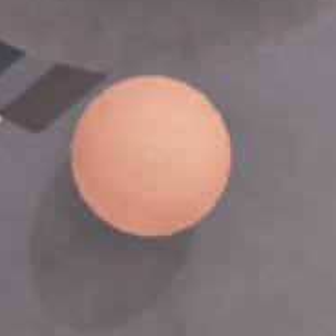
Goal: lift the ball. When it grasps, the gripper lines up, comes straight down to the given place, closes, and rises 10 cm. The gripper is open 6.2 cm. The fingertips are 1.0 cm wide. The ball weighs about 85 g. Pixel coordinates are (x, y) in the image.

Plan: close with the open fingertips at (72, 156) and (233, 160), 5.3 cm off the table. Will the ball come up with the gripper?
No
